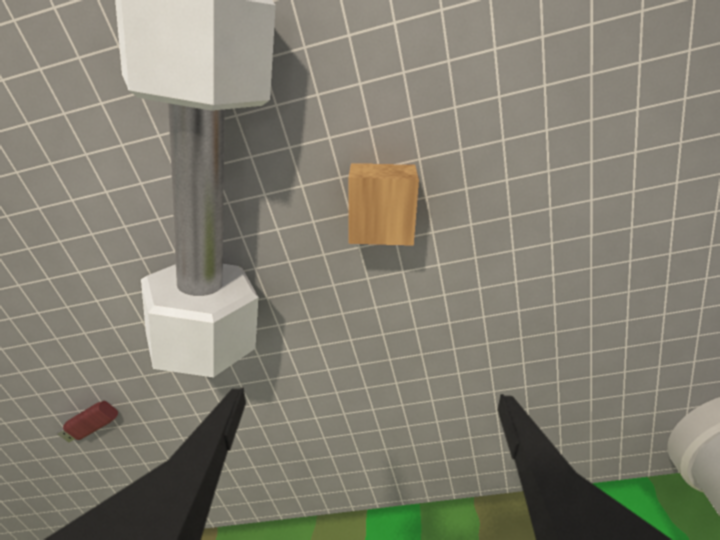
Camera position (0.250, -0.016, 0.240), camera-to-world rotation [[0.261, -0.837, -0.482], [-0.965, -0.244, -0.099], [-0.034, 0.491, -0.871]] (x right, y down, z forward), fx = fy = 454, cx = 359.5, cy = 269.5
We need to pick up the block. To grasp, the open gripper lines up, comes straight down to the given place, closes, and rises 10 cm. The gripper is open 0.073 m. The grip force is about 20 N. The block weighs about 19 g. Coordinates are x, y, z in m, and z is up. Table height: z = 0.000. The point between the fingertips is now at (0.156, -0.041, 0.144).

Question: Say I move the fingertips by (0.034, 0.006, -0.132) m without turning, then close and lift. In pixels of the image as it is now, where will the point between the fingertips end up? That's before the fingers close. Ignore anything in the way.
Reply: (381, 156)

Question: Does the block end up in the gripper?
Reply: No

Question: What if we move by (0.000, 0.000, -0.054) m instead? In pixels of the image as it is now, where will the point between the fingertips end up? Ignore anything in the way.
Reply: (372, 296)

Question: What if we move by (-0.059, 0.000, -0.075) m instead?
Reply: (340, 370)

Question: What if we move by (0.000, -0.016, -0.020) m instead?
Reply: (418, 364)

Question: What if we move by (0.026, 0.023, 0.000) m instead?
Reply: (313, 309)
